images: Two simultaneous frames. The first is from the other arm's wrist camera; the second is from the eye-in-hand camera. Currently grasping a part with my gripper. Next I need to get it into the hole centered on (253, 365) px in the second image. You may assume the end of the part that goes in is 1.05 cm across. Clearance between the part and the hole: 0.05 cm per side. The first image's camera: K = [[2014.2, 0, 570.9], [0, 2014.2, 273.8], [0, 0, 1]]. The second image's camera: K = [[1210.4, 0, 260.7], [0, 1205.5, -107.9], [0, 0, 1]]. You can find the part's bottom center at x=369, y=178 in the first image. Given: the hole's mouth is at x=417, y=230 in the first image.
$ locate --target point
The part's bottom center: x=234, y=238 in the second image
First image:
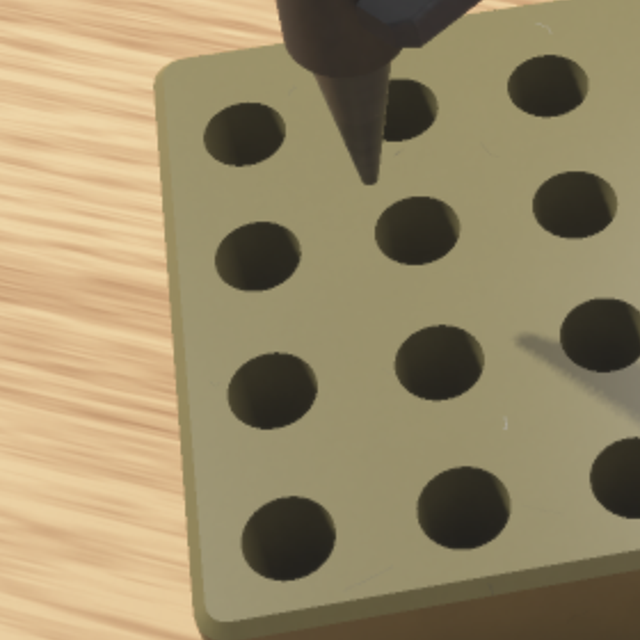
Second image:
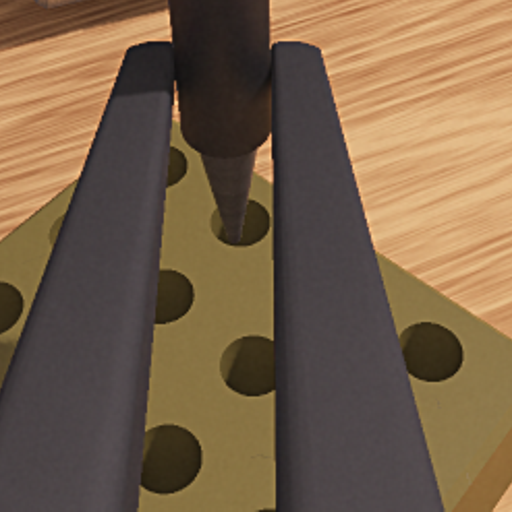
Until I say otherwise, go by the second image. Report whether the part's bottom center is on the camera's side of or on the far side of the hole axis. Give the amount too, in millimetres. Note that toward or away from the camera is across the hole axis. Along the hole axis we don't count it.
Far side, 9 mm
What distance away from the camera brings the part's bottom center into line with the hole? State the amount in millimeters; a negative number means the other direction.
-9
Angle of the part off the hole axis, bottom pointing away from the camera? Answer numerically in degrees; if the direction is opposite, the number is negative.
0
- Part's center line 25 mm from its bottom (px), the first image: x=348, y=42
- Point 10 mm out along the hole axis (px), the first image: x=409, y=183
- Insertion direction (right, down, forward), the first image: [0.04, 0.58, 0.82]
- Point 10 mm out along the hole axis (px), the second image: x=253, y=330
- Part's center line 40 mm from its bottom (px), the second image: x=222, y=61
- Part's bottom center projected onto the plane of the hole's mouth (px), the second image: x=235, y=319
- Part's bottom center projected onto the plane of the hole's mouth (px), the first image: x=389, y=284
